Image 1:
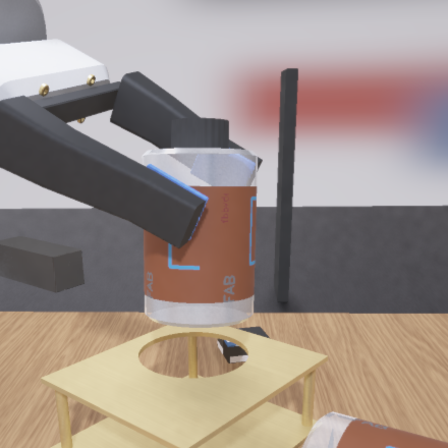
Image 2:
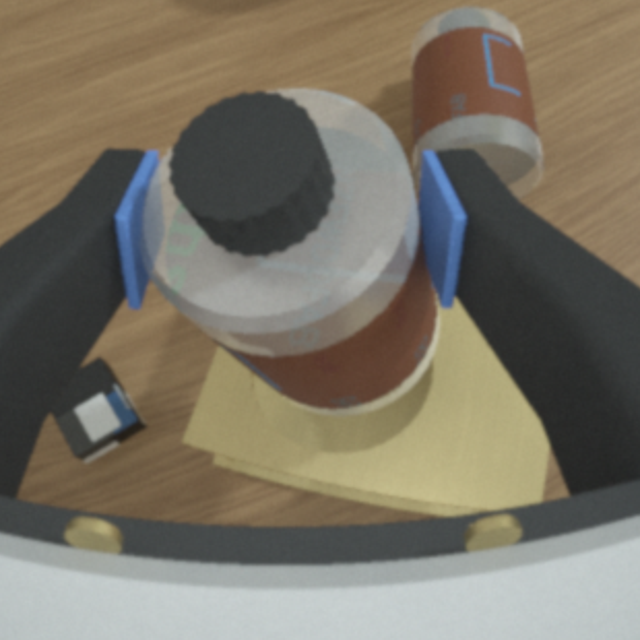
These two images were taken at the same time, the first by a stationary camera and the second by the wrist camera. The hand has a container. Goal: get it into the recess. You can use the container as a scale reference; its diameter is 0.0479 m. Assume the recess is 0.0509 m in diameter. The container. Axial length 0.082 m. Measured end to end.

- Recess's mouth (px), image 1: [193, 353]
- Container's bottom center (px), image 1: [199, 315]
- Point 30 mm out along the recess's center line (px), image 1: [192, 291]
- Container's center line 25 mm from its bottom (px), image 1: [199, 259]
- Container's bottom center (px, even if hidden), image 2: [345, 328]
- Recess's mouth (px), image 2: [341, 367]
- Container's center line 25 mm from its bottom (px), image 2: [324, 293]
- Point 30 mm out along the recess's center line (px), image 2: [333, 330]
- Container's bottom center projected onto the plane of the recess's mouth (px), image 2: [349, 352]
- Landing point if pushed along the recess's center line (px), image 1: [199, 356]
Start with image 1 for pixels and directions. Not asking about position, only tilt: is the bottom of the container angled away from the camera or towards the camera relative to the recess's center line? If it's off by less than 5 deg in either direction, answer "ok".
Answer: Towards
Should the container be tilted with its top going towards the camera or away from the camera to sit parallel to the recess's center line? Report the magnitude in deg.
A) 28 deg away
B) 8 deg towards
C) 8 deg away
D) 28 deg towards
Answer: B
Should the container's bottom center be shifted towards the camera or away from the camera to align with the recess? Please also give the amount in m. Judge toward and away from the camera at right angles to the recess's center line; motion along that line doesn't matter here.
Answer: 0.0042 m away
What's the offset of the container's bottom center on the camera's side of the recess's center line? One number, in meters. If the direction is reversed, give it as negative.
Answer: 0.0042
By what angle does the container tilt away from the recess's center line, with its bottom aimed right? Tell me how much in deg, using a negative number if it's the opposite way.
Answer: -1
